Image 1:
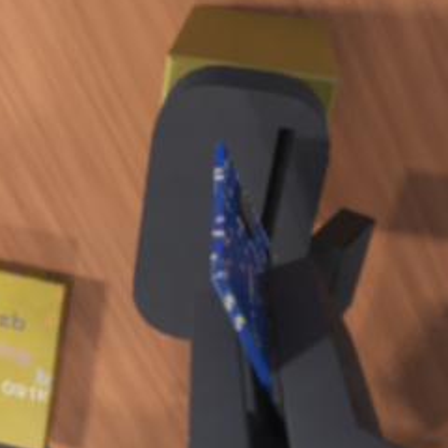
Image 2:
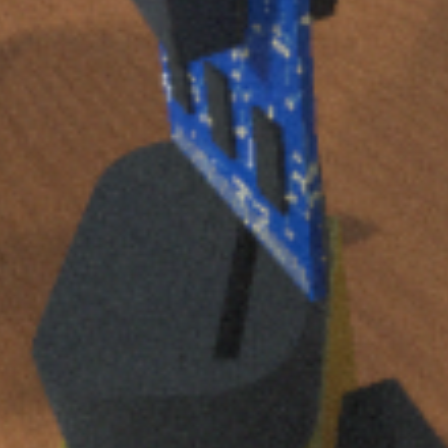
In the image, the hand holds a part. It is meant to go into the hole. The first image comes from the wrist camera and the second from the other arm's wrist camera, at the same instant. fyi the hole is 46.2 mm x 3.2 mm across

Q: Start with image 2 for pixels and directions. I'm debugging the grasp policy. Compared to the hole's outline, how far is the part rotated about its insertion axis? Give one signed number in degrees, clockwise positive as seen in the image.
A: -32°
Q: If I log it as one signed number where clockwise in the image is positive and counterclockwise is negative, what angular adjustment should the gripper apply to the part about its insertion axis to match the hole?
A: 32°
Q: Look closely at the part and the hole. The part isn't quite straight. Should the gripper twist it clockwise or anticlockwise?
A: clockwise
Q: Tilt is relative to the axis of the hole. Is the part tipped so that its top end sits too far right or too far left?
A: right
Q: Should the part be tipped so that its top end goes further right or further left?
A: left
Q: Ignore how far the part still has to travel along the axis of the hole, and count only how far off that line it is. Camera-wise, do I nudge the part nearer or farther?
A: nearer
